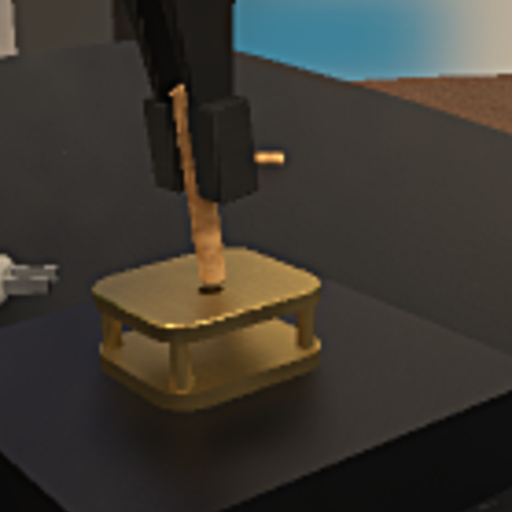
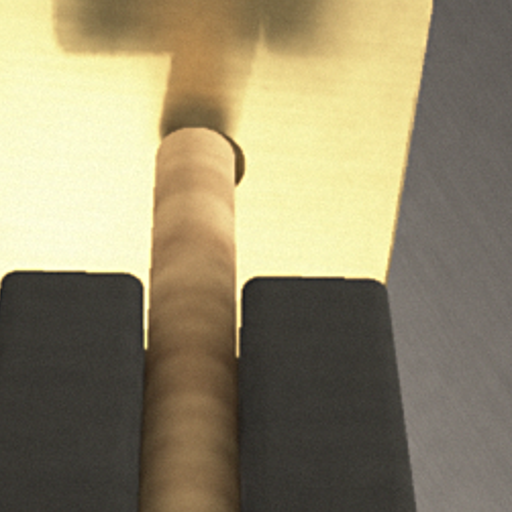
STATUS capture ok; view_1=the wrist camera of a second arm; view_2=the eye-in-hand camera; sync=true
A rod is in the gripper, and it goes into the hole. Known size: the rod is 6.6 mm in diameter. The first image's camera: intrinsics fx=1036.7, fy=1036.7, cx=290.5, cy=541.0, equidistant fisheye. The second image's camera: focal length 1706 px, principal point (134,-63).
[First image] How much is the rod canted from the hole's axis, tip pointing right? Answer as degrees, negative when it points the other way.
5
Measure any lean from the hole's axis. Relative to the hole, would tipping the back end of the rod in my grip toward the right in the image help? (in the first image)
Yes
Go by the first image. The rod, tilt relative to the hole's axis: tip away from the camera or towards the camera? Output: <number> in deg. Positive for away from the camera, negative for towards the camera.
3
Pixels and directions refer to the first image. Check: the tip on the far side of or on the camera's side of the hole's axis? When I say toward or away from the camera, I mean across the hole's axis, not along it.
far side
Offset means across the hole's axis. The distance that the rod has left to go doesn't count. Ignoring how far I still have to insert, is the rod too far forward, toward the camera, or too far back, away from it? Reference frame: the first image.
It's too far back.
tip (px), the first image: (213,280)
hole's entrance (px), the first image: (210,289)
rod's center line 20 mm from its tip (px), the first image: (202,204)
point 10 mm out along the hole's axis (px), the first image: (208,251)
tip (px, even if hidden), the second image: (194,155)
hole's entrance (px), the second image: (205,165)
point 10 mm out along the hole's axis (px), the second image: (206,230)
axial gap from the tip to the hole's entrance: 2 mm
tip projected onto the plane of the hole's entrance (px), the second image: (194,144)
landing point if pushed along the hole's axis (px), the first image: (214,286)
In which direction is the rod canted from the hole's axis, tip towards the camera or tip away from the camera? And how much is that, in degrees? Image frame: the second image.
towards, 6 deg
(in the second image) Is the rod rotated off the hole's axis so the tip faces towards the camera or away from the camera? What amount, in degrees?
towards, 6 deg
